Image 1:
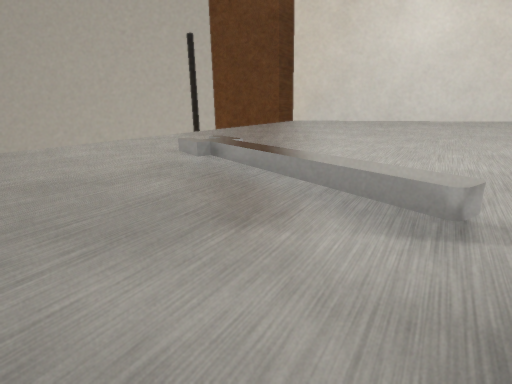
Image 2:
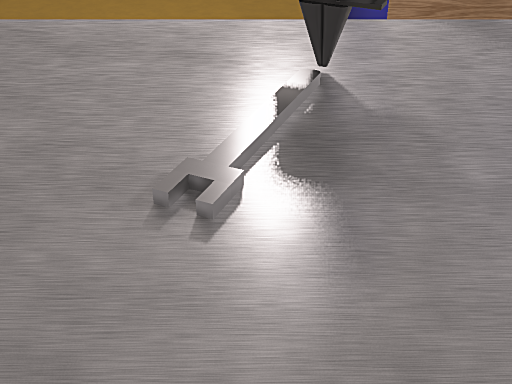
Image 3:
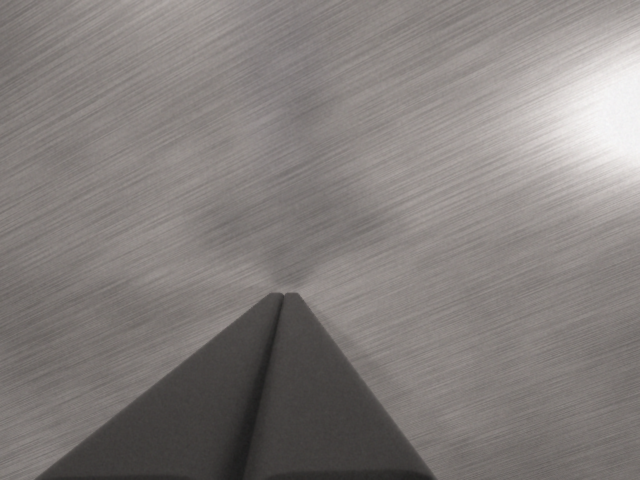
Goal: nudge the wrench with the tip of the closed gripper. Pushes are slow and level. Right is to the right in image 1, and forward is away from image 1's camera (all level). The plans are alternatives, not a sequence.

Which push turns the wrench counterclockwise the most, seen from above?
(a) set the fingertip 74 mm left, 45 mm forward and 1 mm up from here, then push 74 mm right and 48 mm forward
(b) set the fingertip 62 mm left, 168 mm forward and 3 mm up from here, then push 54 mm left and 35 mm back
(a)

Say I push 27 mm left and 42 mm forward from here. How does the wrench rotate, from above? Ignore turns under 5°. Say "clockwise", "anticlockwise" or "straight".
straight

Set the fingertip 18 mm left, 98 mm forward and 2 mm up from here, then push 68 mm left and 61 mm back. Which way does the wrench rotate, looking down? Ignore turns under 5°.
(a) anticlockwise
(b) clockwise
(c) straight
b

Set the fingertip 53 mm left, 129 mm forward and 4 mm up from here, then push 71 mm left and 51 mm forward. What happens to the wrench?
It slides along with almost no turn.

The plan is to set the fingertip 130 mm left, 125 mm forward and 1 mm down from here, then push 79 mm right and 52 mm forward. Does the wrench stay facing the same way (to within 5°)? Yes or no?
No

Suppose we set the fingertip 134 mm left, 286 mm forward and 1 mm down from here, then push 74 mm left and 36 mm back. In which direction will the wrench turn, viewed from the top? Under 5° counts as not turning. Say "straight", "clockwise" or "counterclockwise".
counterclockwise

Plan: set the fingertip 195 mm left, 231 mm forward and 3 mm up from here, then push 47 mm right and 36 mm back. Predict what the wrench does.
It slides along with almost no turn.
